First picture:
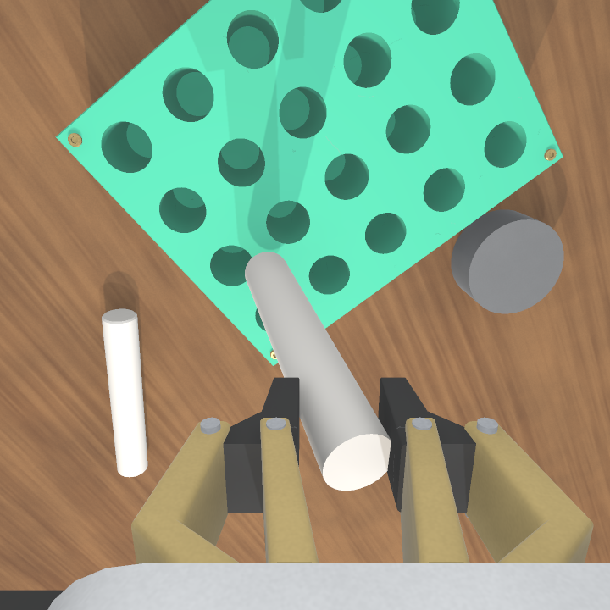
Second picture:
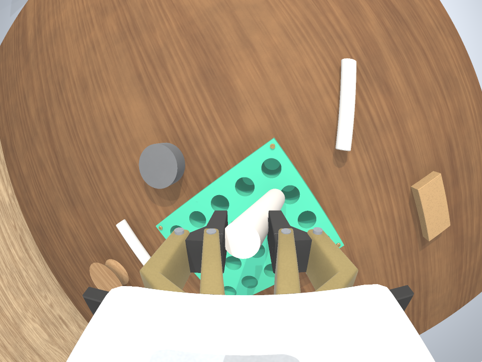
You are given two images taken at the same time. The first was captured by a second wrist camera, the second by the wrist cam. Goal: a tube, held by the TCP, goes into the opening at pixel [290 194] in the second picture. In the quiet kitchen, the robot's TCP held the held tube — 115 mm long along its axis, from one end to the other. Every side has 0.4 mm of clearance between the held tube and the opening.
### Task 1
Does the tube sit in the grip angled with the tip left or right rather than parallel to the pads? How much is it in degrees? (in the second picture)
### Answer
right, 16 degrees
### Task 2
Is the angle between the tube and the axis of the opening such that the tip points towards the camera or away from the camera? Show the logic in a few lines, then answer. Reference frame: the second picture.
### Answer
Tip at (275,198)
50 mm back along its center line: (265,210)
If it were straight, that would be at (274,217)
The difference has a component of 7.4 px towards the camera
At about 1.22 px/mm, that's 7.4 / 1.22 = 6.1 mm
Its back end leans asin(6.1 / 50) = 7° that way, so its tip points away from the camera
=> away
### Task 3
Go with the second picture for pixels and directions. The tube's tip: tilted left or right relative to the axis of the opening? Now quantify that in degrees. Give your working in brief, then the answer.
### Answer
Tip at (275,198)
50 mm back along its center line: (265,210)
If it were straight, that would be at (274,217)
The difference has a component of 8.3 px left
At about 1.3 px/mm, that's 8.3 / 1.3 = 6.4 mm
Its back end leans asin(6.4 / 50) = 7° that way, so its tip points right
=> right, 7 degrees
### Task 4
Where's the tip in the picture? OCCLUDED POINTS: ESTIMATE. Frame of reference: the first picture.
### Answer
(265,271)
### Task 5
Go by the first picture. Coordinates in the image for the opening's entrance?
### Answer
(232,266)
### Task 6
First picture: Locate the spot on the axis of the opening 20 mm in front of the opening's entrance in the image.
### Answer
(231,281)
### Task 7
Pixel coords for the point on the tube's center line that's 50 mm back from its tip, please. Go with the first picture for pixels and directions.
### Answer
(294,328)
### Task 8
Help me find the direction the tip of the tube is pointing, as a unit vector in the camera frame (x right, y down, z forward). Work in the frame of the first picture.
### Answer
[-0.27, -0.48, 0.83]
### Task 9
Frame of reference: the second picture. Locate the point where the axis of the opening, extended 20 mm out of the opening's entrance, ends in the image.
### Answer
(291,200)
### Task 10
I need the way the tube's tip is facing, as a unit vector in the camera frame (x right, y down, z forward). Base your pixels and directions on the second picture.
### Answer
[0.27, -0.11, 0.96]
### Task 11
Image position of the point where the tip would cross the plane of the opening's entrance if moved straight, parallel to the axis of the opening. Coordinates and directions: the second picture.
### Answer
(275,195)
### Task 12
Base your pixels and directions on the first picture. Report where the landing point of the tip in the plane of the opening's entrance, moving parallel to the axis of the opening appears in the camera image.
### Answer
(264,262)
